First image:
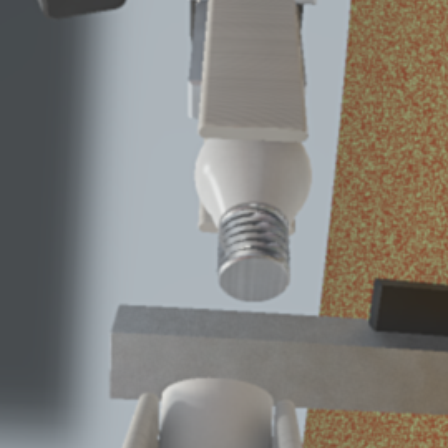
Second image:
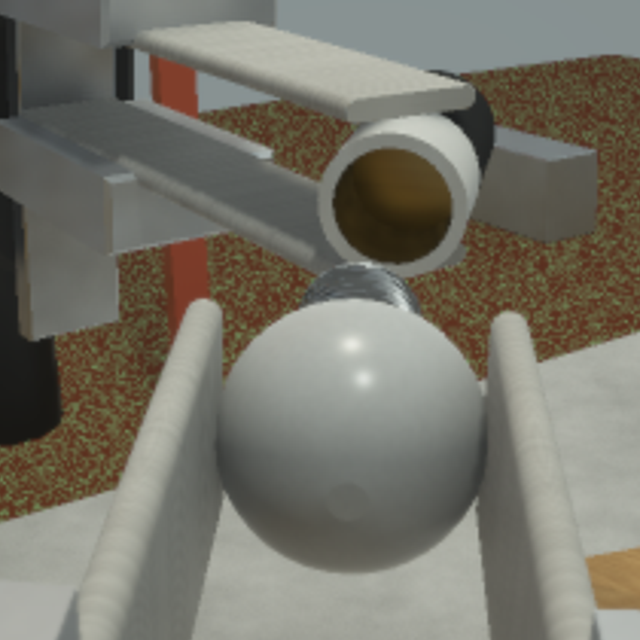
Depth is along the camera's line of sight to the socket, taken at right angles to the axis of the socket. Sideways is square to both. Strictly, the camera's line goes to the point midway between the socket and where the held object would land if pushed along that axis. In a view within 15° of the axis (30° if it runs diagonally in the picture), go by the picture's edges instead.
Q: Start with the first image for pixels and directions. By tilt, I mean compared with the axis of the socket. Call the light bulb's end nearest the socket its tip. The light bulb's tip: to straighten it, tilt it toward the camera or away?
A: Away, by 9°.

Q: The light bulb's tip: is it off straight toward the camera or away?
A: Toward, by 9°.

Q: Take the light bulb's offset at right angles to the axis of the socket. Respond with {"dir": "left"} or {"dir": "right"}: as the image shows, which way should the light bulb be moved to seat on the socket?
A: {"dir": "left"}

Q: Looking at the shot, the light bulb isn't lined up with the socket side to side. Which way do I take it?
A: Left

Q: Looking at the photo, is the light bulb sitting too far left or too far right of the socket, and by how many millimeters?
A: Too far right, 5.5 mm
